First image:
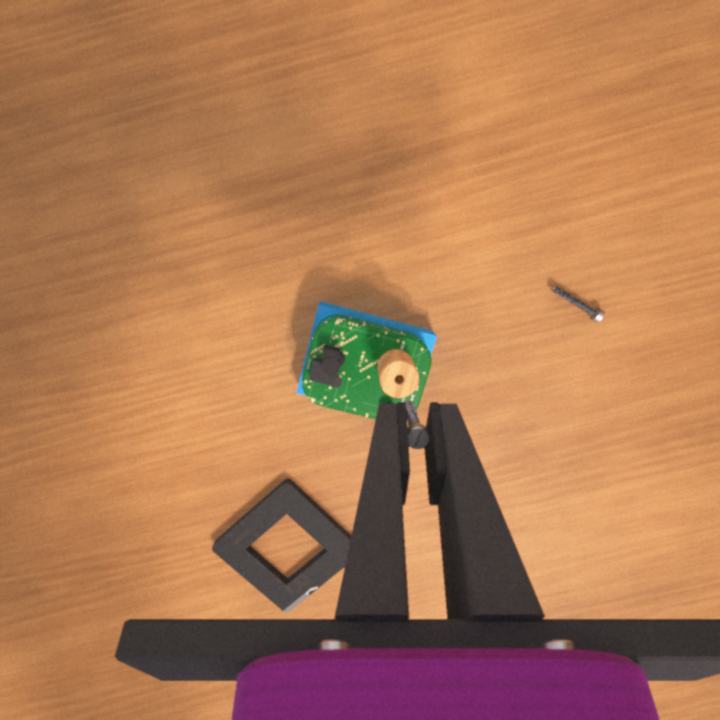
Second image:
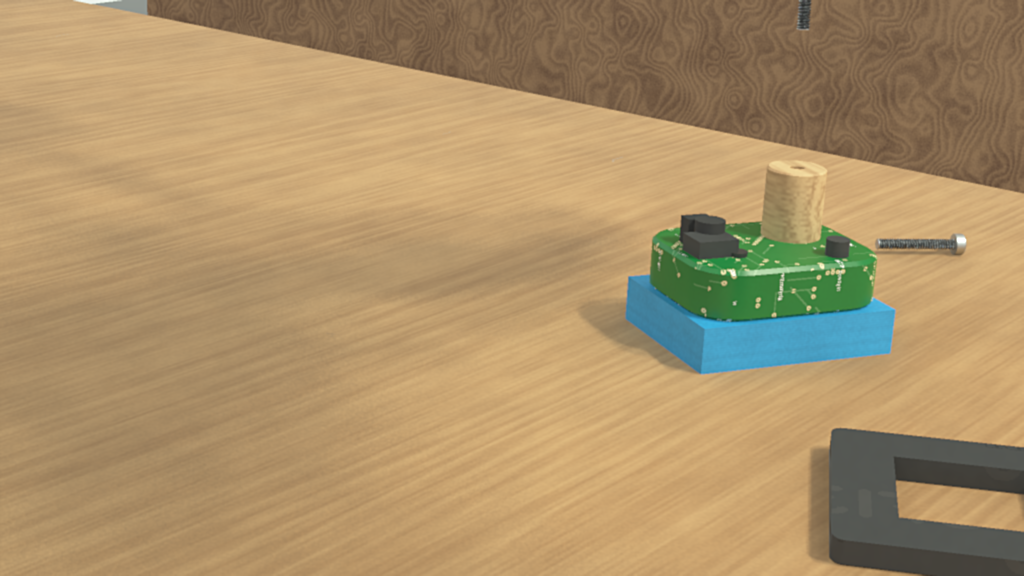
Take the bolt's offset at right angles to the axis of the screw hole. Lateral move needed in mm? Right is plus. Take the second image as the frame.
2 mm

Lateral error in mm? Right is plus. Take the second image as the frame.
-2 mm

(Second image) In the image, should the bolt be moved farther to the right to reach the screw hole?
Yes

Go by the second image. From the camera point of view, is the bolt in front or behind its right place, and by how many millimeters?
Behind, 1 mm

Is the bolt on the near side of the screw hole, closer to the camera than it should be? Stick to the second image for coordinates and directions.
No

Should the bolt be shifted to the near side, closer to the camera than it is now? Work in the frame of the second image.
Yes
